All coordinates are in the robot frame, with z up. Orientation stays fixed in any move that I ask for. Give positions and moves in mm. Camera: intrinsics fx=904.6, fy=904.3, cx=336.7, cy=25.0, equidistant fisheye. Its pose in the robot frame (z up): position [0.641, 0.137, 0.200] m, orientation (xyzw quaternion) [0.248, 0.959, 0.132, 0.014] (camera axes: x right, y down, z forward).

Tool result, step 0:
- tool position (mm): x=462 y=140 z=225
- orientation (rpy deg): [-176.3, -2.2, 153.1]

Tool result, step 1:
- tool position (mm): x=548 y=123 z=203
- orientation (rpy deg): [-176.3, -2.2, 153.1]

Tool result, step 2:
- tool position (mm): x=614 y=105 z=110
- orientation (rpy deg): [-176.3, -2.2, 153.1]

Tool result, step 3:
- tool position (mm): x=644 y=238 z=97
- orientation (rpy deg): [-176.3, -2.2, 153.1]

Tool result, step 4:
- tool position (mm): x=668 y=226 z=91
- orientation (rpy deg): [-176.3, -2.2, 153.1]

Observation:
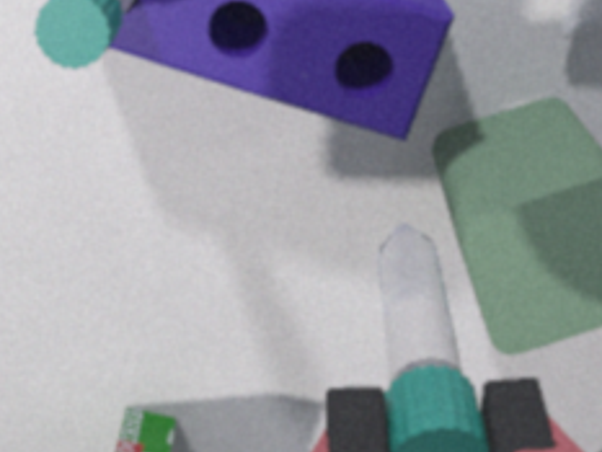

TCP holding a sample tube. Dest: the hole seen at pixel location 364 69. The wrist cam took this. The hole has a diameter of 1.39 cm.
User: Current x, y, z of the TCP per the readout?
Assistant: x=668 y=226 z=91
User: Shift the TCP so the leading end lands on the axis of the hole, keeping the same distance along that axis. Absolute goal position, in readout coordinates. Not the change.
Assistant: x=662 y=202 z=91
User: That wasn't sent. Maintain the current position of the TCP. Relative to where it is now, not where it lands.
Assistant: x=0 y=0 z=0
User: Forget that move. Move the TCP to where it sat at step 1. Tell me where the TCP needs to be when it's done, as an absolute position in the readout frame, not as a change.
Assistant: x=548 y=123 z=203
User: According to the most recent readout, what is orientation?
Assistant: [-176.3, -2.2, 153.1]
